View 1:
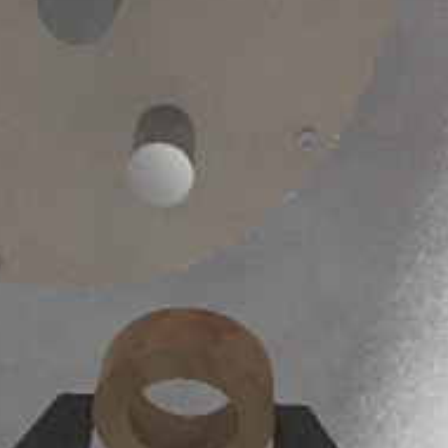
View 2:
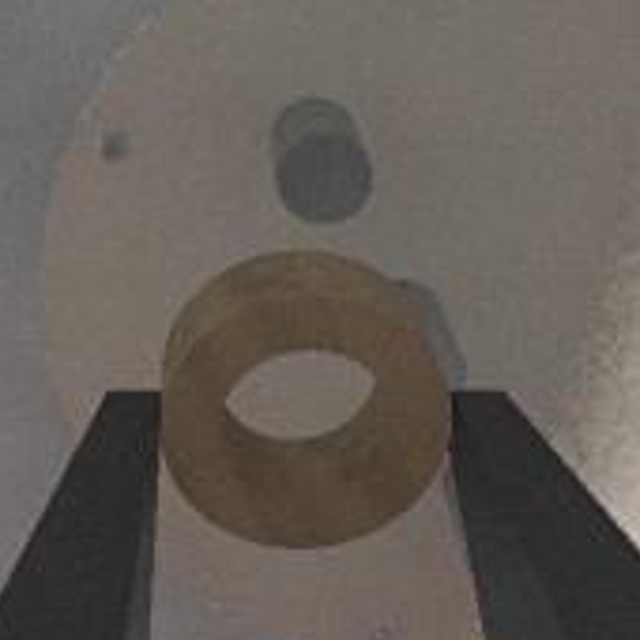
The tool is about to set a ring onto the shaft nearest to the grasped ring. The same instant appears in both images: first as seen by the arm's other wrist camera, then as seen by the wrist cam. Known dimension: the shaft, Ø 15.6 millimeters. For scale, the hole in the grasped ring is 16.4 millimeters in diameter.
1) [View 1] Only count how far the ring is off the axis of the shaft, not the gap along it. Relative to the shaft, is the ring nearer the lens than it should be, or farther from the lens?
Farther

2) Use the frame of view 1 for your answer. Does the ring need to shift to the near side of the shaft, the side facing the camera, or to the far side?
near

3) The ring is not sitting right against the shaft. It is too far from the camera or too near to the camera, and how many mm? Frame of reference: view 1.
Too far from the camera, by 1.4 mm.

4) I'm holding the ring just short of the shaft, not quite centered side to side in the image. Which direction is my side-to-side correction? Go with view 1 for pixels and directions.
Leftward.
